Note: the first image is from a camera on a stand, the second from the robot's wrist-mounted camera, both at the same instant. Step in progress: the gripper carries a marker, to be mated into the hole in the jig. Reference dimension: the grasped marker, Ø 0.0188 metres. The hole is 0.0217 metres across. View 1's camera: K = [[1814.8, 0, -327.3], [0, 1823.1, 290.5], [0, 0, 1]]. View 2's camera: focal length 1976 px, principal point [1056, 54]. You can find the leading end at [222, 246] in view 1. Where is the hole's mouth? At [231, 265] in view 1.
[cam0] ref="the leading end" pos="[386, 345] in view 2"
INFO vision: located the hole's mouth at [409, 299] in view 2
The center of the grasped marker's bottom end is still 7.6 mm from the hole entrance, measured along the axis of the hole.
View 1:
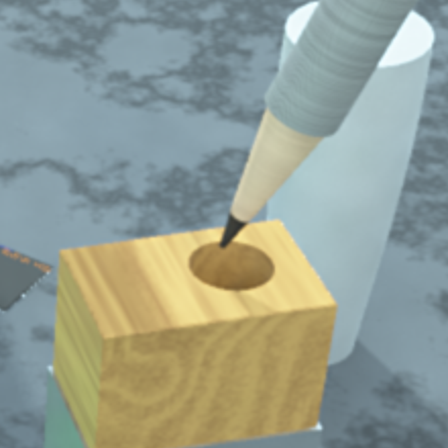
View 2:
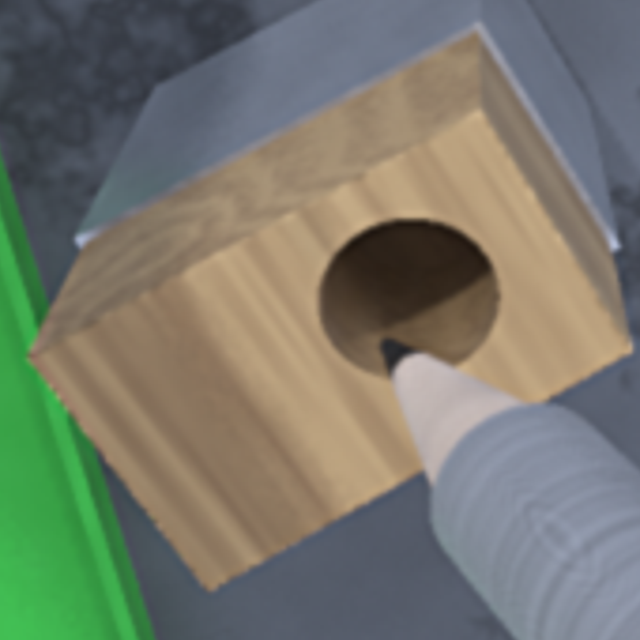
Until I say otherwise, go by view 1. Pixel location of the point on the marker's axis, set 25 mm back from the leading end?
[265, 172]

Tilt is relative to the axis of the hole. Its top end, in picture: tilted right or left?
right

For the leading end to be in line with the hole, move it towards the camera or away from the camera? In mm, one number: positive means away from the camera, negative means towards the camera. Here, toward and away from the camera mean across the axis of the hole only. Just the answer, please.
2

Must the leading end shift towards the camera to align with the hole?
No

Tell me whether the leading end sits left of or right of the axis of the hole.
Left

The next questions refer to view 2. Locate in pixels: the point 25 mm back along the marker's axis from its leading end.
[456, 420]

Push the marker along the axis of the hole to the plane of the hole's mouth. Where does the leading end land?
[388, 321]

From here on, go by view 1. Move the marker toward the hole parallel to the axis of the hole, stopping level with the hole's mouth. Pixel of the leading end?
[219, 270]

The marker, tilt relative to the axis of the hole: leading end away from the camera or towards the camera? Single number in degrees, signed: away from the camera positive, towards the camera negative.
0.9

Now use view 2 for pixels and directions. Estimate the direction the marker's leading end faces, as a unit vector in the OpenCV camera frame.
[-0.58, -0.22, 0.79]

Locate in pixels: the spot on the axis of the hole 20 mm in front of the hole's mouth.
[406, 363]

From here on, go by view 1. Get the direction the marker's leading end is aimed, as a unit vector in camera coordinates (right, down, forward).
[-0.22, 0.70, 0.67]

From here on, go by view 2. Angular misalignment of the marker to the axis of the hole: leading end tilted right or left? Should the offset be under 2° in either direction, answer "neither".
Left

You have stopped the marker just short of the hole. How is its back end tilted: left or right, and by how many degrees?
Right, 18.8°
